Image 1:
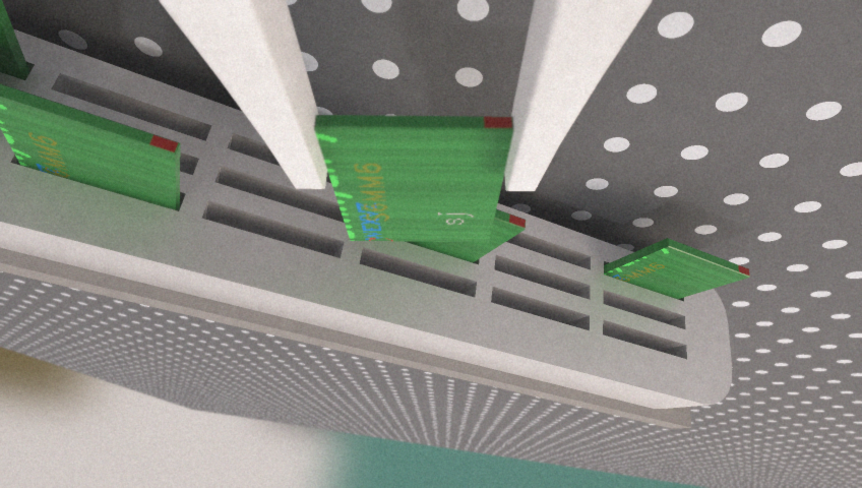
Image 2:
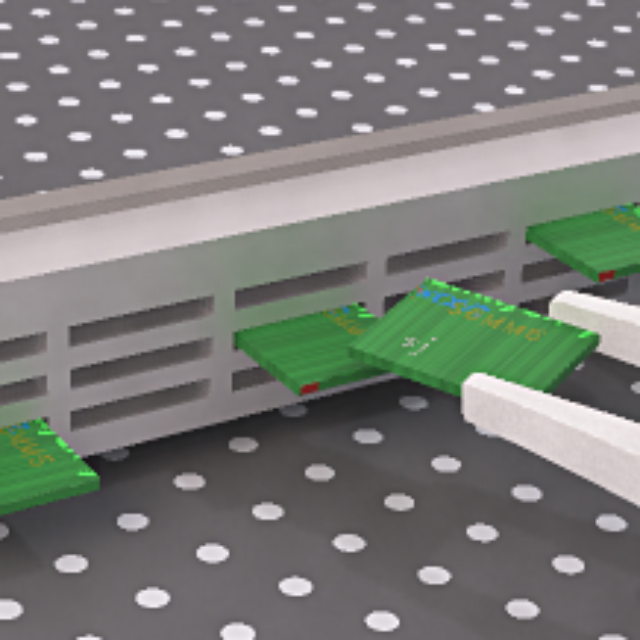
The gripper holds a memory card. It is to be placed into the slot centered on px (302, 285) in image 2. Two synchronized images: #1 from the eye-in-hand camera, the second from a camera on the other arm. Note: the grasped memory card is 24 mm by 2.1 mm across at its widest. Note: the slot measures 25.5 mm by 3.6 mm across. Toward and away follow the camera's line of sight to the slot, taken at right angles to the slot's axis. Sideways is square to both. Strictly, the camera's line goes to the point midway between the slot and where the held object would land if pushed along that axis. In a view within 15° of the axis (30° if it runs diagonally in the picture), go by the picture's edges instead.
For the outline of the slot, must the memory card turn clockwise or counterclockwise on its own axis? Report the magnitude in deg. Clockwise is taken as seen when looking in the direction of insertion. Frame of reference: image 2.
Clockwise, 7°
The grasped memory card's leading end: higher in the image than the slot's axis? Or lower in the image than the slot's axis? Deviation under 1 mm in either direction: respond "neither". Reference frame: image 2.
Higher
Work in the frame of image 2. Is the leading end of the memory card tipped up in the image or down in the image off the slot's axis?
Down
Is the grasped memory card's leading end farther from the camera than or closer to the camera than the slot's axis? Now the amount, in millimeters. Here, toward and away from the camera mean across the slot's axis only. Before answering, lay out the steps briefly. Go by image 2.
Image 2: leading end at x=387, y=316, slot at x=302, y=285
Image 1: leading end at x=419, y=236, slot at x=420, y=273
Let g be the gap along the axis, d the offset away from image 2's camera, and s the offset downward in image 2
s ≈ -4.2 mm
In image 2 it looks 13.9 mm out along the axis: 0.65 g + 0.76 d + 0.01 s = 13.9
In image 1 it looks -5.2 mm across the axis (down is positive): -1.0 d - 0.01 s = -5.2
Solving: g = 15.3 mm, d = 5.2 mm
=> Farther, 5.2 mm
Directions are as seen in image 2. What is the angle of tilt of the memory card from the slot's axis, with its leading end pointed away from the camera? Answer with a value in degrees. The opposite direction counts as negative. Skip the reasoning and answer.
-19
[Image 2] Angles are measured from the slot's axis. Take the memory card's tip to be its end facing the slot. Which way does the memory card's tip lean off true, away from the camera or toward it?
Toward
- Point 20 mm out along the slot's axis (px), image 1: x=465, y=240
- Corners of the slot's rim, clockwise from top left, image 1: x=362, y=247, x=476, y=281, x=475, y=297, x=359, y=263
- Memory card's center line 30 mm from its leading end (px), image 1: x=414, y=131
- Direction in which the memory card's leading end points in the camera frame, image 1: [0.00, 0.42, 0.91]
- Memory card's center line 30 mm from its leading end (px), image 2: x=552, y=372
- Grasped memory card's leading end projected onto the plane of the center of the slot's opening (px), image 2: x=336, y=279
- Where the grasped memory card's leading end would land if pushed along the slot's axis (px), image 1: x=390, y=262
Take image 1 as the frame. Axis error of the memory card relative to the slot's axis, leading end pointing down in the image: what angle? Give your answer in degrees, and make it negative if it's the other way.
+4
